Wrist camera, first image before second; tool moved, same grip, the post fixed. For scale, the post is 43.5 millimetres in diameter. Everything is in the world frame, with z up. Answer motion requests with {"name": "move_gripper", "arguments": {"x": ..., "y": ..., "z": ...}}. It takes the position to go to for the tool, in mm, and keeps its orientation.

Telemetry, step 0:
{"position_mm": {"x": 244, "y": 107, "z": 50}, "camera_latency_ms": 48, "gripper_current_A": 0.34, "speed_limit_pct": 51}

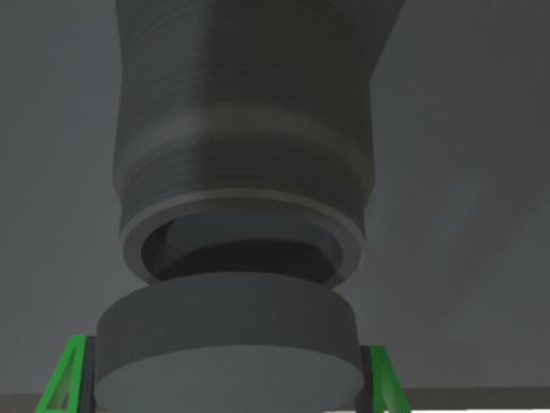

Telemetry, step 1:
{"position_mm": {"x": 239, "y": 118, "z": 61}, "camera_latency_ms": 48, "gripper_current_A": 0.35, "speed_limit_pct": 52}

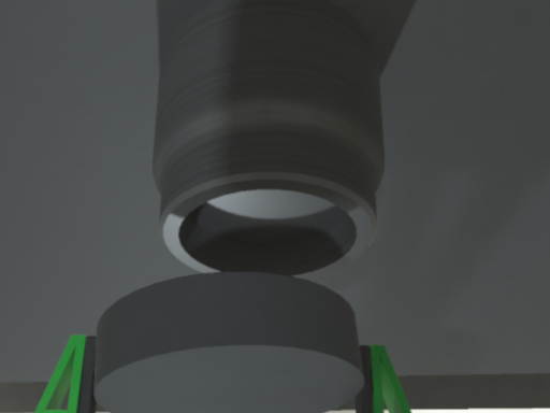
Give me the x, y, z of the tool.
{"x": 239, "y": 118, "z": 61}
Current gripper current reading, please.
0.35 A
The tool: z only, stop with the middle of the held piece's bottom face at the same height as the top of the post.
{"name": "move_gripper", "arguments": {"x": 239, "y": 118, "z": 41}}
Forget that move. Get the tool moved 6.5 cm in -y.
{"name": "move_gripper", "arguments": {"x": 239, "y": 53, "z": 61}}
